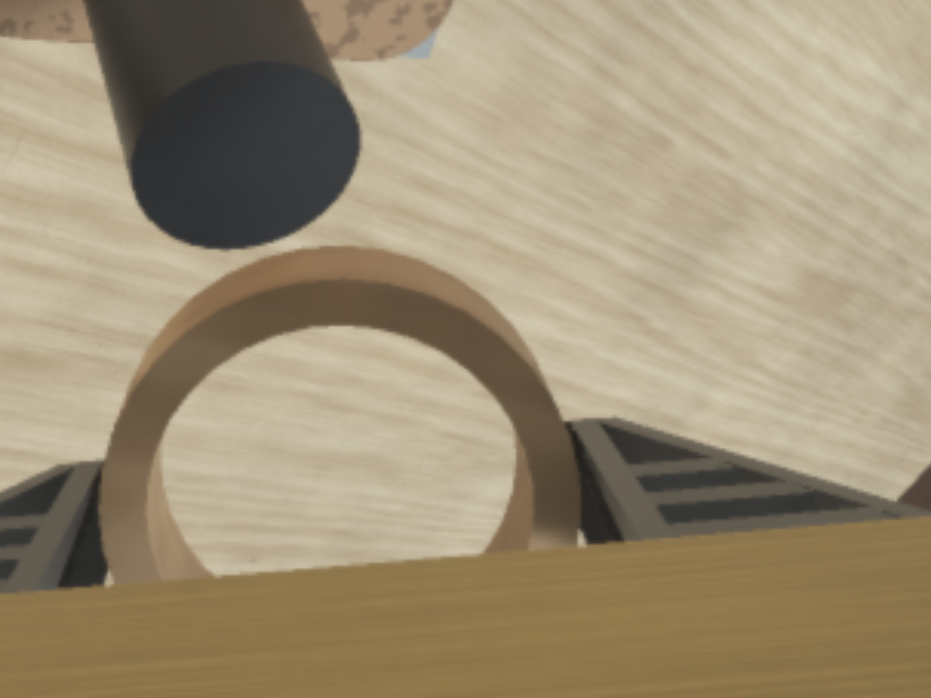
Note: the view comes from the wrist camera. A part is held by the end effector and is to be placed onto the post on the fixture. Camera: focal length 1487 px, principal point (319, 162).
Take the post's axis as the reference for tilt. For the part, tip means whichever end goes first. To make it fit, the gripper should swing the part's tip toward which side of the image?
Left

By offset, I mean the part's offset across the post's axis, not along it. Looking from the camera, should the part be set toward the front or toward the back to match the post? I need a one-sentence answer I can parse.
It should be set toward the front.

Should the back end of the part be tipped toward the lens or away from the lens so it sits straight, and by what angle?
Away from the lens, 31°

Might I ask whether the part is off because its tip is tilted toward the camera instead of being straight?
No
